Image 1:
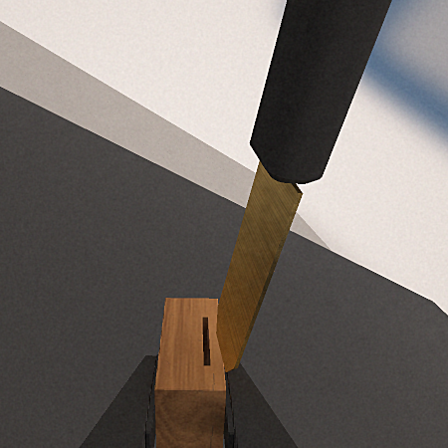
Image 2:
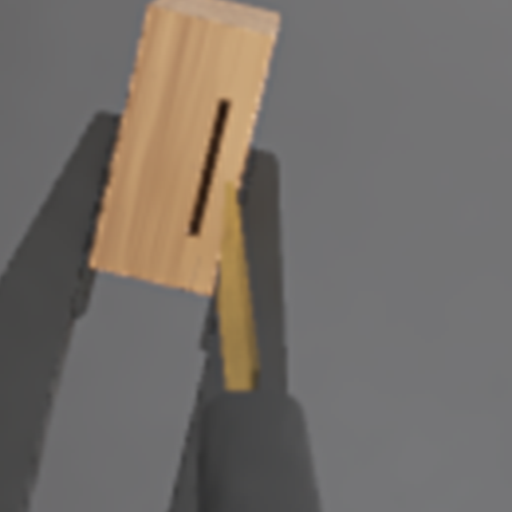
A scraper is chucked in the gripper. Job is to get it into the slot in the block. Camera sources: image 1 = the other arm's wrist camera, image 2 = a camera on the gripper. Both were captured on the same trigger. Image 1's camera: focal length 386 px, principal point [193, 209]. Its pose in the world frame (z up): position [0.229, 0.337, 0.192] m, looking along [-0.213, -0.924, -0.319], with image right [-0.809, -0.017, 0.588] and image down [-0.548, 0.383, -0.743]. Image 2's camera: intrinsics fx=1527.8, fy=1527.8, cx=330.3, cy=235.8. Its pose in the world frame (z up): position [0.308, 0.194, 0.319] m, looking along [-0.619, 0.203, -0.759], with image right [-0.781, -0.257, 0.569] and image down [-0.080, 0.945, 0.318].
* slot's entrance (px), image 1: [206, 339]
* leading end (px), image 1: [221, 351]
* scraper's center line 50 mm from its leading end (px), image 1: [264, 218]
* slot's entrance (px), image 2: [209, 168]
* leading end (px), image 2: [224, 224]
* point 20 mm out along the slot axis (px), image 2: [199, 192]
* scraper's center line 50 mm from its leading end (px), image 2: [242, 388]
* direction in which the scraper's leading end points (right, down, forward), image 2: [-0.11, -0.42, 0.90]
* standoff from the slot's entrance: 2.1 mm
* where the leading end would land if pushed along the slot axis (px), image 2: [224, 222]
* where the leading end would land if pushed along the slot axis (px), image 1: [221, 357]
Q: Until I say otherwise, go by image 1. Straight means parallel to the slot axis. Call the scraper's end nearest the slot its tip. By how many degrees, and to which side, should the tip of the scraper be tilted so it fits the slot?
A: 9.3° to the right
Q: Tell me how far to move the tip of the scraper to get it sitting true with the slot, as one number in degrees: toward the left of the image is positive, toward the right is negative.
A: -9.3°
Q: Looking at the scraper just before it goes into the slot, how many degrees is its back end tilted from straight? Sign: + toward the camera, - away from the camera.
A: +10.4°
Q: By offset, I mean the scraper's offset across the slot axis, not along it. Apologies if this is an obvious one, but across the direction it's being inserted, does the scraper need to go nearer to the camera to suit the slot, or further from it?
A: further
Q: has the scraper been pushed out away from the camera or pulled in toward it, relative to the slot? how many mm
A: pulled in toward the camera, 7.4 mm
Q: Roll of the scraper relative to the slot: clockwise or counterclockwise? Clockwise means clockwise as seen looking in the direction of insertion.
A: counterclockwise
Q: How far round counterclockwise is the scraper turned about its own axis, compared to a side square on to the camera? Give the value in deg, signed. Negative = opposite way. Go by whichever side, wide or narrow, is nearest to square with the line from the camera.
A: 27.4
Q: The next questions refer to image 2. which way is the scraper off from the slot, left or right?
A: right
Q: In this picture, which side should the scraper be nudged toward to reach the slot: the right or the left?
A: It should be nudged toward the left.
